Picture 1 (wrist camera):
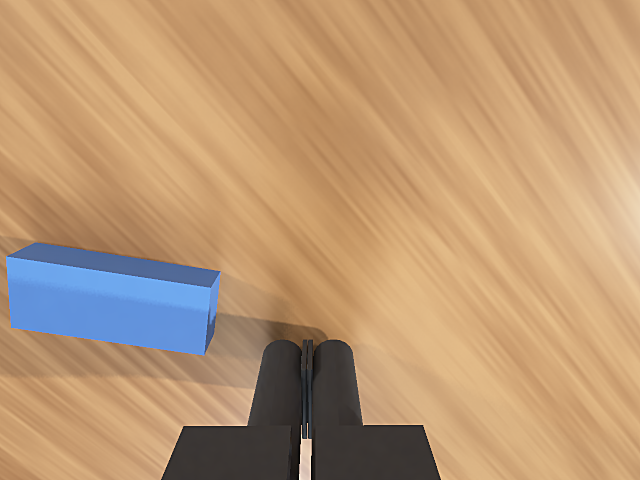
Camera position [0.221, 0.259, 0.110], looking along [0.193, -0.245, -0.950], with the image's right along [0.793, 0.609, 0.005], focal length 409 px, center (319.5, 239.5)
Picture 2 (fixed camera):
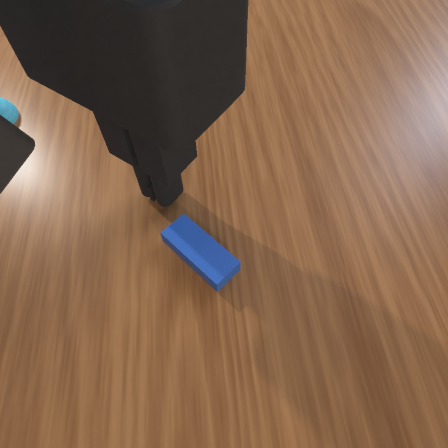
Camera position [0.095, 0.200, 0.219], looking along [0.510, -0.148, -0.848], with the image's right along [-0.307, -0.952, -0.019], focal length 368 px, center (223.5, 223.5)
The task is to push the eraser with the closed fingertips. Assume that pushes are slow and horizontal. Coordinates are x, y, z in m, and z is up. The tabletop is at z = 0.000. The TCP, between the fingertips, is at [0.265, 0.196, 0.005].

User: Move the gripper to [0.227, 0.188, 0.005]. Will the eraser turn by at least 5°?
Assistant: No.

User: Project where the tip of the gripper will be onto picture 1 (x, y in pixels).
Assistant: [187, 324]
